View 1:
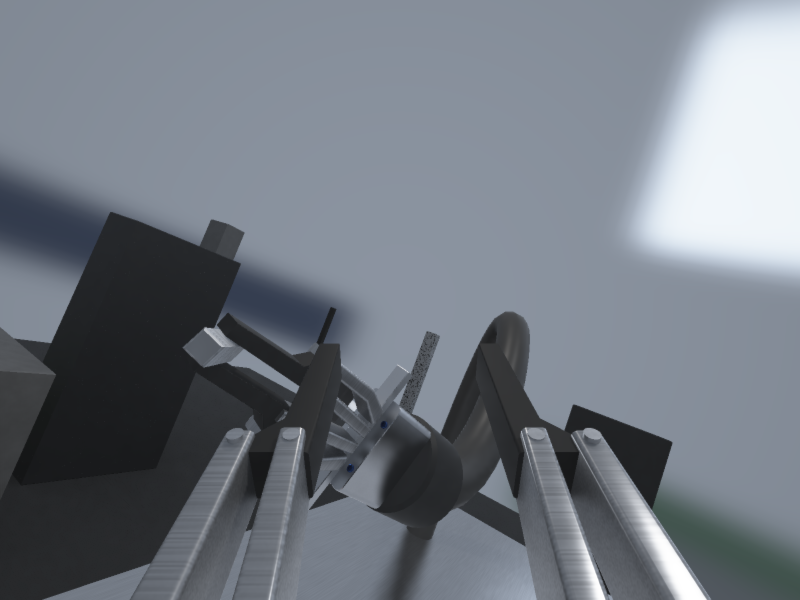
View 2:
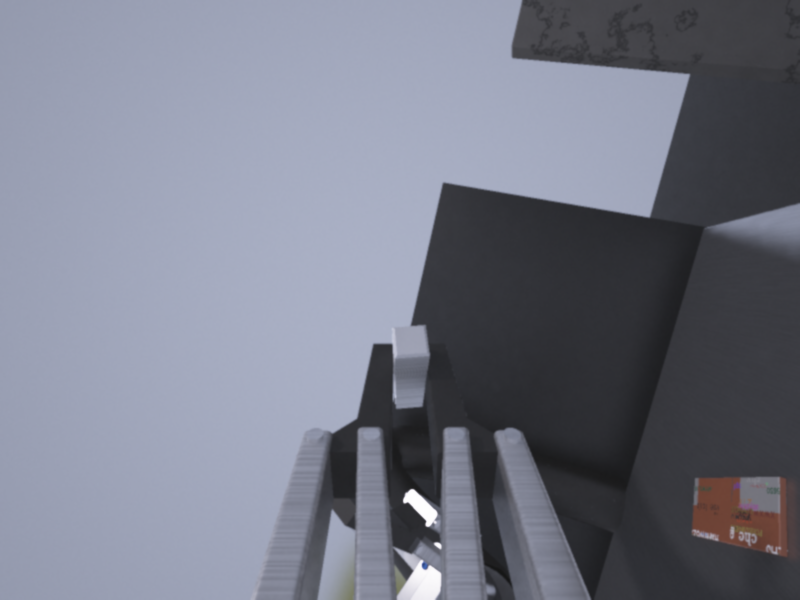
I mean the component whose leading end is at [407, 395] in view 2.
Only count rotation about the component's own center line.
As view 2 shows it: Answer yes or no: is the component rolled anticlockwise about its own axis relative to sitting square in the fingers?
yes
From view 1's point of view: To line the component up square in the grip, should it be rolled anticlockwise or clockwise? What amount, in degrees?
anticlockwise, 5°
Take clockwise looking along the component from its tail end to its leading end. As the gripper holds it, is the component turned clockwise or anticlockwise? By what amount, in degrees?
anticlockwise, 5°
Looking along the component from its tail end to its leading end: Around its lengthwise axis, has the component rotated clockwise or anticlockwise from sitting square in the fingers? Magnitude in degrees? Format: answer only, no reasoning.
anticlockwise, 5°
